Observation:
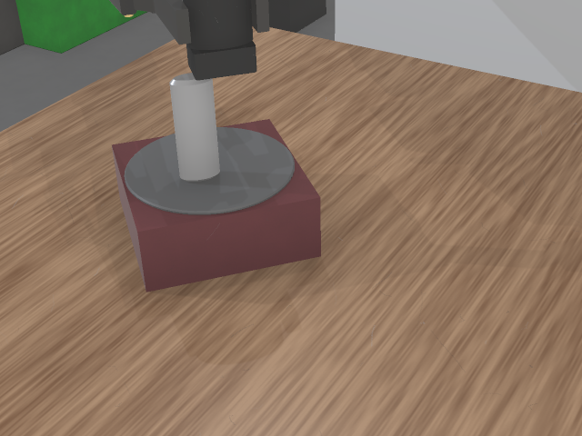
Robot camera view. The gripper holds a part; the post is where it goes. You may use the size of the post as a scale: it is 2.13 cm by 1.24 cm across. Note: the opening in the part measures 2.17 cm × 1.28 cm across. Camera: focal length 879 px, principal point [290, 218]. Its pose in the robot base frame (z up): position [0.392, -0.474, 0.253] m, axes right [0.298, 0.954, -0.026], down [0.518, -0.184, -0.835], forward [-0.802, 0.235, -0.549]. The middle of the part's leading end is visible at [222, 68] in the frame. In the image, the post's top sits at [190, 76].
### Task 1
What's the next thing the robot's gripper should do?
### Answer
Shift the part 15.8 mm to the left and 4.3 mm toward the viewer. Then slide it straight on.
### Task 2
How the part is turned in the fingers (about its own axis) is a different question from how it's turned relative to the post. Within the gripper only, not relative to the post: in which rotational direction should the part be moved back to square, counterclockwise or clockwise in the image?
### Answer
Counterclockwise
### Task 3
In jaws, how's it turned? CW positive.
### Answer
+3°
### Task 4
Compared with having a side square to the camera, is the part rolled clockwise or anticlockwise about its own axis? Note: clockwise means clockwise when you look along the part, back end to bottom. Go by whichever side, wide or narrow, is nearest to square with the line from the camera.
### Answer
anticlockwise
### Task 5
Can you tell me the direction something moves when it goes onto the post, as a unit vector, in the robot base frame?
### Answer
[0.00, 0.00, -1.00]
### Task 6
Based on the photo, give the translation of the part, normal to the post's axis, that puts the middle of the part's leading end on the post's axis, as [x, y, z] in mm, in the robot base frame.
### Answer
[1.2, -16.3, 0.0]
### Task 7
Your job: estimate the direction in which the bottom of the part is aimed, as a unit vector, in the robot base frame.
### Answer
[0.00, 0.00, -1.00]
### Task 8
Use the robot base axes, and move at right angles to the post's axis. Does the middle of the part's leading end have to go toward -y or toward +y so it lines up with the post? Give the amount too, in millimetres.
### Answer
-y, 16.3 mm
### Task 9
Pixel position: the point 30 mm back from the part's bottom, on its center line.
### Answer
[217, 9]
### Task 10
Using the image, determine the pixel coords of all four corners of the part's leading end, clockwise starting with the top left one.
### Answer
[187, 63], [247, 55], [257, 72], [195, 81]
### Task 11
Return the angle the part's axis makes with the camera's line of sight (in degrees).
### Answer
67°
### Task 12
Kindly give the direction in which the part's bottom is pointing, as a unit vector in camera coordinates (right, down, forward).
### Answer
[0.03, 0.84, 0.55]
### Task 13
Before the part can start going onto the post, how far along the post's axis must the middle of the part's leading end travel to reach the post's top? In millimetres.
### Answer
1.4 mm
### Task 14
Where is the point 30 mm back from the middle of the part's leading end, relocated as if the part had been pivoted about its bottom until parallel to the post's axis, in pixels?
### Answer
[217, 9]
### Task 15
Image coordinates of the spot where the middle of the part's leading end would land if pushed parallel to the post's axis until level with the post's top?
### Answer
[222, 70]
